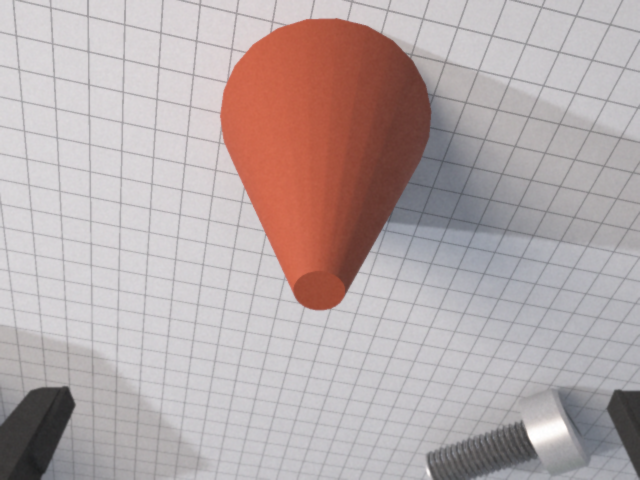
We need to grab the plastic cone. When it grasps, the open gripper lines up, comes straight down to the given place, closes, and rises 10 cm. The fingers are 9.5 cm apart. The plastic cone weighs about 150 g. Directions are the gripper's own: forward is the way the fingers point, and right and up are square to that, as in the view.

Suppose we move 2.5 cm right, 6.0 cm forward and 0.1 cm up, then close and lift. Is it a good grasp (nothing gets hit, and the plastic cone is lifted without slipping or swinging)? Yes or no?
No

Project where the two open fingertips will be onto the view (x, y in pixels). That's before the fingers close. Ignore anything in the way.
(252, 208) and (621, 207)

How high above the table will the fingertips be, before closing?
7.0 cm
